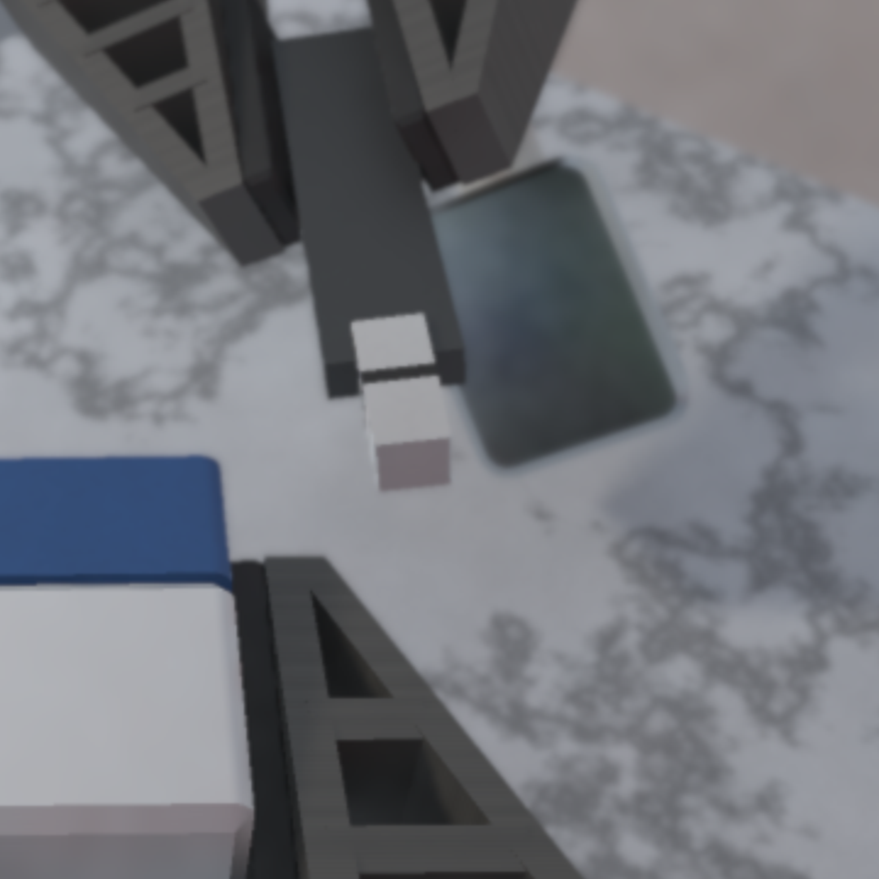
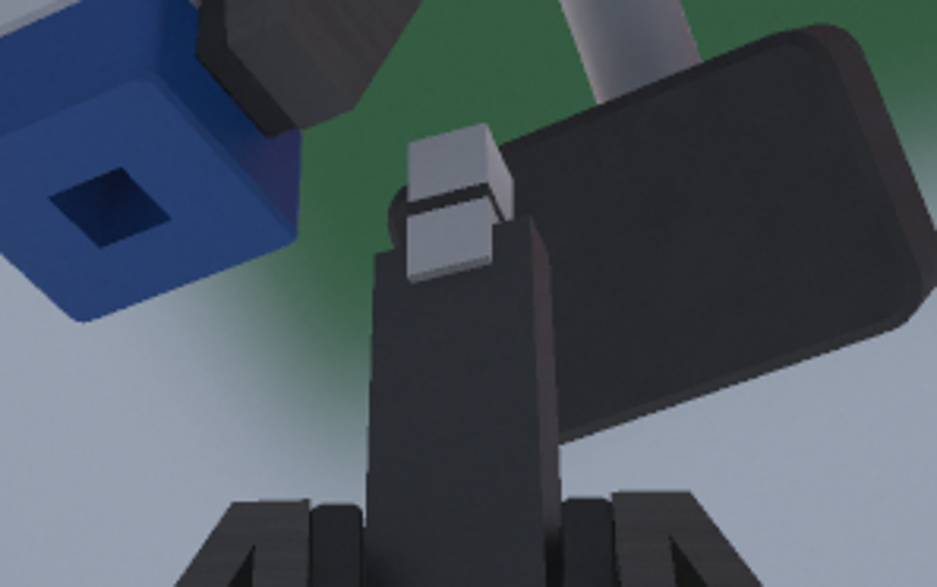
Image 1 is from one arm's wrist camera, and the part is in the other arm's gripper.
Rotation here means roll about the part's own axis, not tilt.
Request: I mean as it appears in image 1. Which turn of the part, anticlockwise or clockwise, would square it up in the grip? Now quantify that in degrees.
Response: Anticlockwise, 18°
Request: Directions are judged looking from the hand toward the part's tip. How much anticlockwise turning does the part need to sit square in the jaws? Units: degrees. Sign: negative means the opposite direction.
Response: -18
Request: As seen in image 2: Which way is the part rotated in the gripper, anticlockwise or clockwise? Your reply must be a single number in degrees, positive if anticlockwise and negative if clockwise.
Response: 18
